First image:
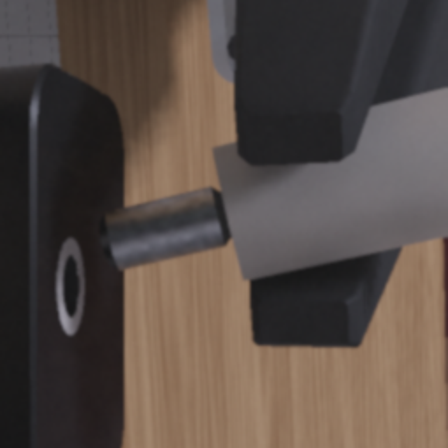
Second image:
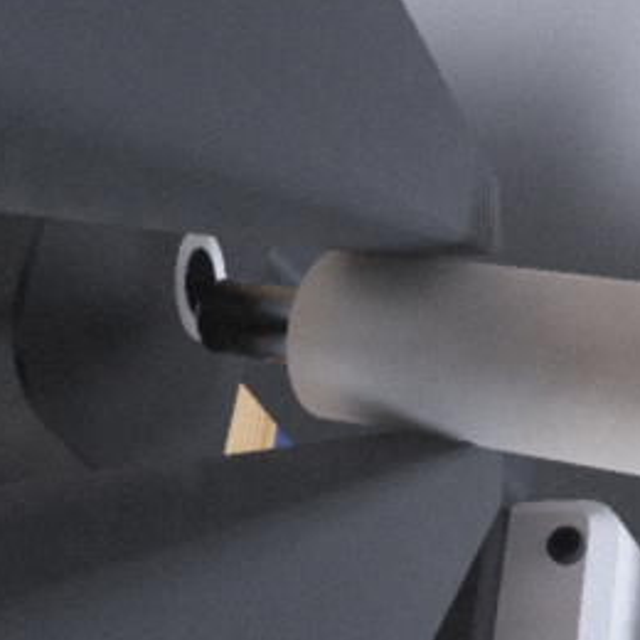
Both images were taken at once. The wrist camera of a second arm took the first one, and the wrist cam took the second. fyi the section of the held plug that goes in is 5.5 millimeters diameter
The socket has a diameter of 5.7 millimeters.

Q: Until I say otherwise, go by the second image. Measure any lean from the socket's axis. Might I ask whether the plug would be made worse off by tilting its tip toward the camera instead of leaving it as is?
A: No

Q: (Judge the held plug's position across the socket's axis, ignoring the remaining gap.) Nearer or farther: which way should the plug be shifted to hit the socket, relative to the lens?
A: Farther

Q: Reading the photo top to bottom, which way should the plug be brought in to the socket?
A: Toward the top

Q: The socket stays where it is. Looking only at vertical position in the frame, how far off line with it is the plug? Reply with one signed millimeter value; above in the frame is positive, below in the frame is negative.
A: -2.3 mm

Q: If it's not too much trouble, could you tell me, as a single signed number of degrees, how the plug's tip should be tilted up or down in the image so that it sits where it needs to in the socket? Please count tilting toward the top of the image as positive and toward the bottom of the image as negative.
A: -7°

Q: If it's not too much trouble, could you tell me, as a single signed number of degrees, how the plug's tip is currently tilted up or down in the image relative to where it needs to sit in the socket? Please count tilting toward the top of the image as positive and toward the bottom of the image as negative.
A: +7°
